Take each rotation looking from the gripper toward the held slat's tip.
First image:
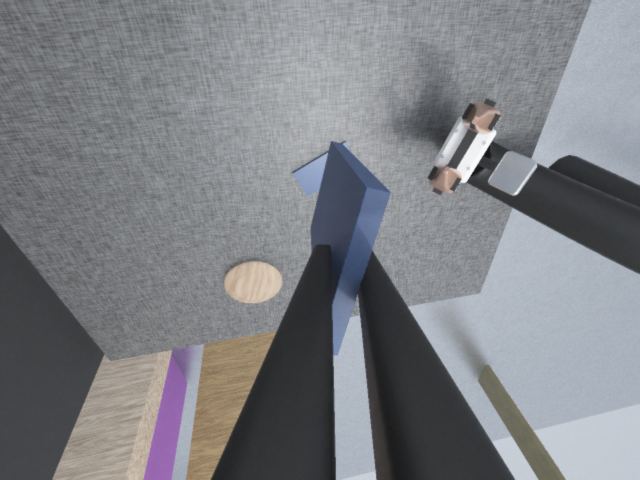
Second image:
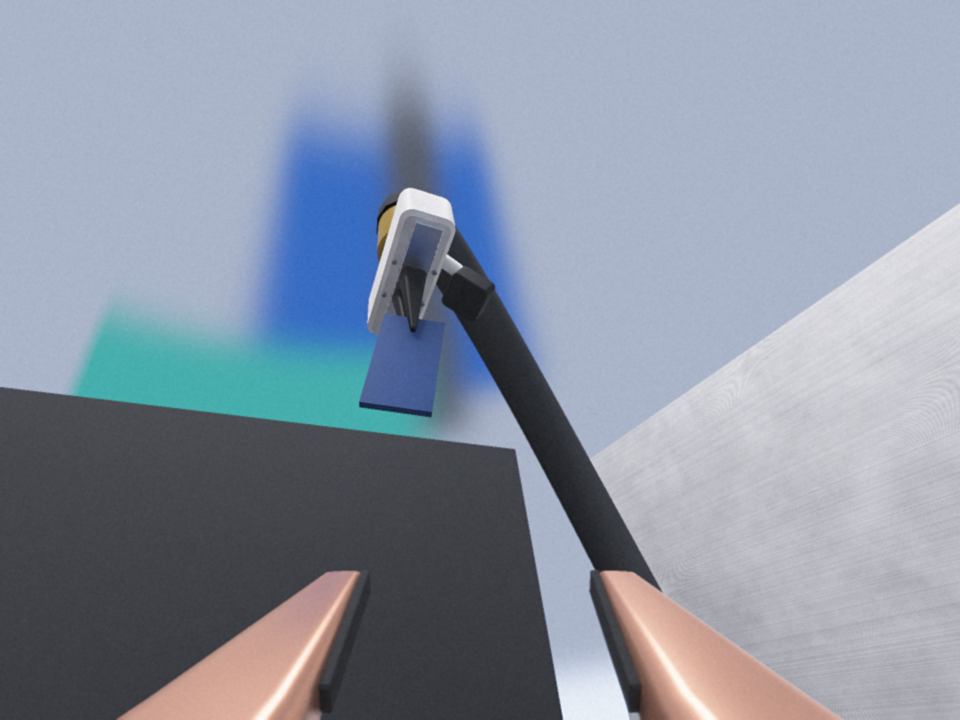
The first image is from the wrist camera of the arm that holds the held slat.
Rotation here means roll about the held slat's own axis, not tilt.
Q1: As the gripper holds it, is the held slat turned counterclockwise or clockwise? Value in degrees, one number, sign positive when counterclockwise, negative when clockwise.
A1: -11
